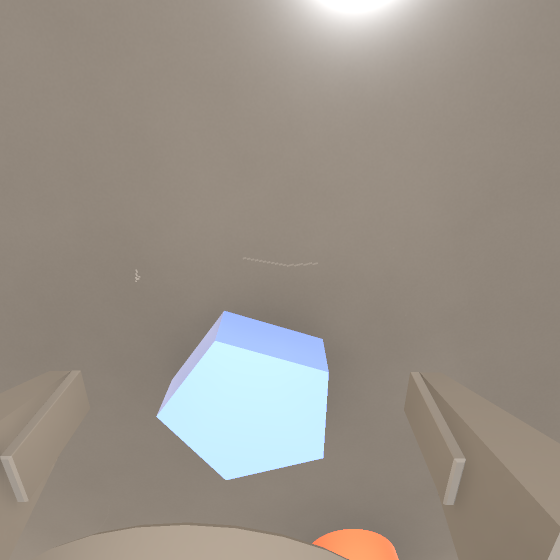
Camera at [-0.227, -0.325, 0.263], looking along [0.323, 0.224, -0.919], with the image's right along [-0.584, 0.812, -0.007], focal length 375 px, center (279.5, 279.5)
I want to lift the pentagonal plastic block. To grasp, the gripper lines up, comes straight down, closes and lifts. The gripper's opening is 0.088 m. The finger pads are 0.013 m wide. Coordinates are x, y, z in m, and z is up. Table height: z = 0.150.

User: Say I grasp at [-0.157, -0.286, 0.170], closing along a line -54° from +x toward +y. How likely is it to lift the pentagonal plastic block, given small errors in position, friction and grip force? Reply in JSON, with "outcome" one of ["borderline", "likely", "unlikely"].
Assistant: {"outcome": "borderline"}
